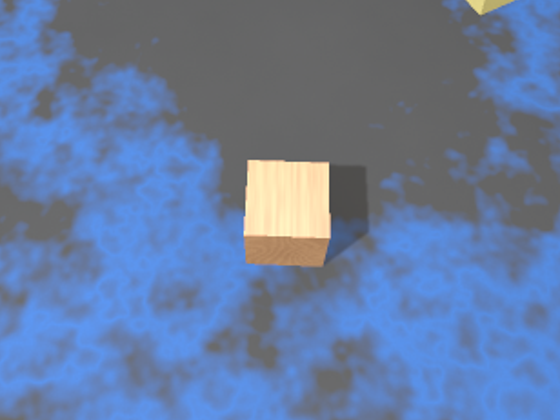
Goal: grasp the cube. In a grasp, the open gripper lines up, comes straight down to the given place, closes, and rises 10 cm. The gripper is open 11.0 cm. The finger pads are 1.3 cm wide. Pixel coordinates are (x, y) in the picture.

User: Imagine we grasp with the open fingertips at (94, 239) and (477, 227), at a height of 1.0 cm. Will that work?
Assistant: Yes.
